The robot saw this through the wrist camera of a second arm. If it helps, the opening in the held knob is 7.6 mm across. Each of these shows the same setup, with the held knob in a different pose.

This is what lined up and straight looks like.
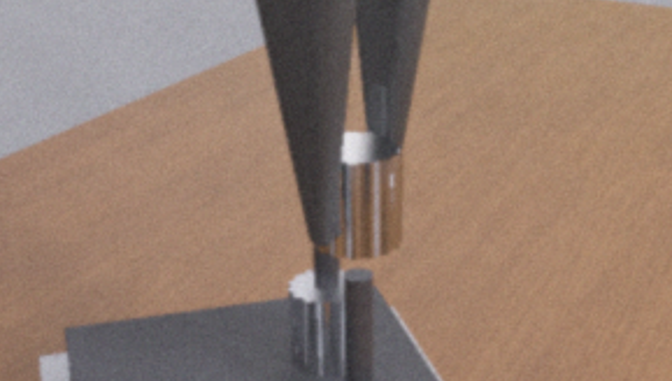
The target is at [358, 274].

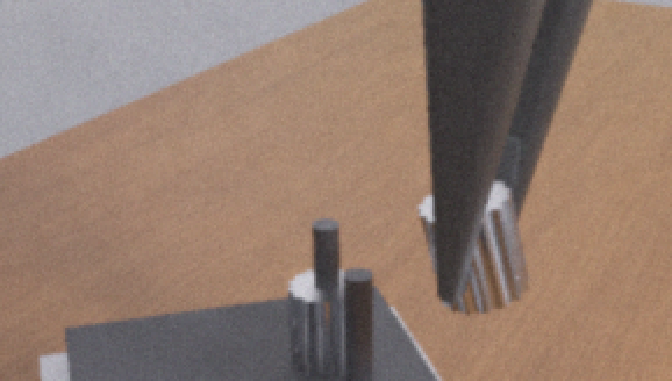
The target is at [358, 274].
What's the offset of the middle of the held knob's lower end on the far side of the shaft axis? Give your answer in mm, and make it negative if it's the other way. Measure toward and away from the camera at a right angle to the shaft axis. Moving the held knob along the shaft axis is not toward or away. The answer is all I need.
-12.1

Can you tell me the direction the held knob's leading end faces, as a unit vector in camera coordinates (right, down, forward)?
[0.20, 0.84, 0.50]

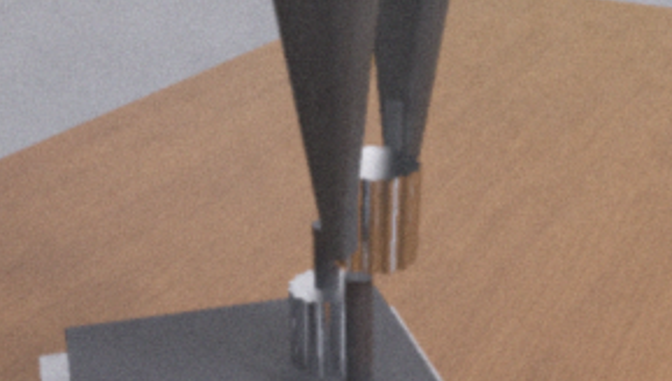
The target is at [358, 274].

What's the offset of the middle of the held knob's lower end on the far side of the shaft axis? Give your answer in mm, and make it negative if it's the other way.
-1.3

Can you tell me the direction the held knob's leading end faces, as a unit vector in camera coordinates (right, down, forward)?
[-0.08, 0.87, 0.48]

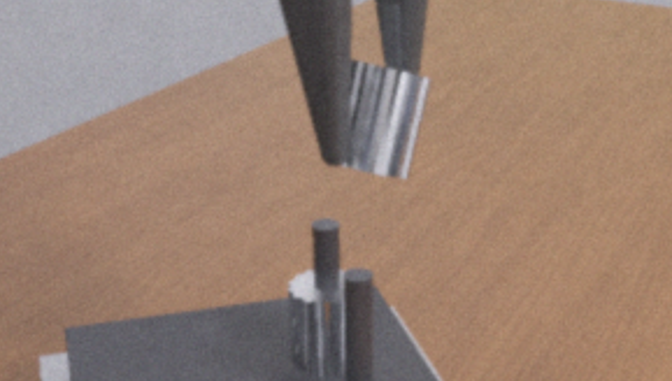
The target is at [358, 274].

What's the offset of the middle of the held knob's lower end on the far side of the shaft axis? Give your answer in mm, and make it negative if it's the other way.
4.3

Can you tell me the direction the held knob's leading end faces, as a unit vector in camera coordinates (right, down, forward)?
[-0.24, 0.95, 0.18]

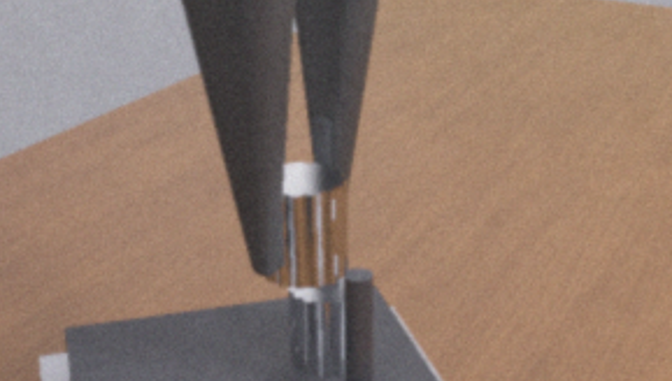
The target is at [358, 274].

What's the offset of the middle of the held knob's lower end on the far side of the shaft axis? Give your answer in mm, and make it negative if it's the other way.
2.2

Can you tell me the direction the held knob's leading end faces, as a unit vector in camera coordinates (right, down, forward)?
[-0.05, 0.88, 0.47]
